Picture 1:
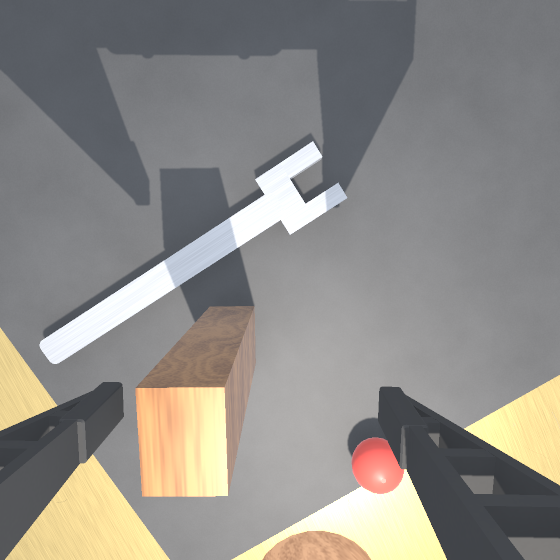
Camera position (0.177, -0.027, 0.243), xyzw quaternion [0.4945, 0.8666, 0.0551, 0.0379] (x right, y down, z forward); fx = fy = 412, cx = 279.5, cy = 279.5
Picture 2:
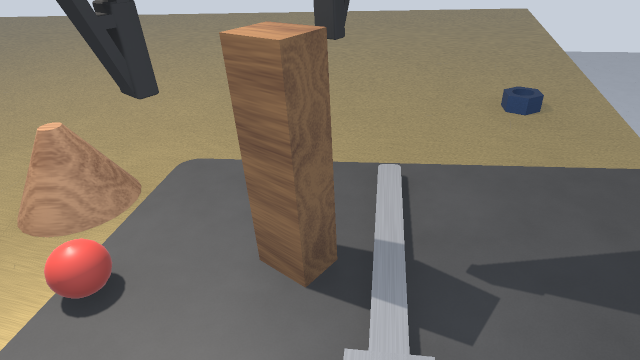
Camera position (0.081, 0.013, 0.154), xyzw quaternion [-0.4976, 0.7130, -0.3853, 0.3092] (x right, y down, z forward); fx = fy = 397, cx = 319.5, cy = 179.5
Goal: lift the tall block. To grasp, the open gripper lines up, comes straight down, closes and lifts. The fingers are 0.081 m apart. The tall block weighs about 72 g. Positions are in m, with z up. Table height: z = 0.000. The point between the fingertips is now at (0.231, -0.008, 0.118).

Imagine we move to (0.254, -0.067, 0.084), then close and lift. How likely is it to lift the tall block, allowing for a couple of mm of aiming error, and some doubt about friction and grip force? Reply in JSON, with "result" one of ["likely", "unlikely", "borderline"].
{"result": "unlikely"}

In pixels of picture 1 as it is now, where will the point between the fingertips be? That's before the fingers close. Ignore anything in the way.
(101, 341)

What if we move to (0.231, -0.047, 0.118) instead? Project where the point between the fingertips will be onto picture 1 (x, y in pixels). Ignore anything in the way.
(141, 340)

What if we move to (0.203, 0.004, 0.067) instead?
(315, 312)

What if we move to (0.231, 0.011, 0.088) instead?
(297, 392)

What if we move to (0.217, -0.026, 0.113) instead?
(224, 331)

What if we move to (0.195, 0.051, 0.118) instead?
(469, 398)

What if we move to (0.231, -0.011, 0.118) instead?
(241, 397)

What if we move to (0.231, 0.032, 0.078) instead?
(340, 407)

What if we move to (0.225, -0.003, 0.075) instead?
(276, 352)
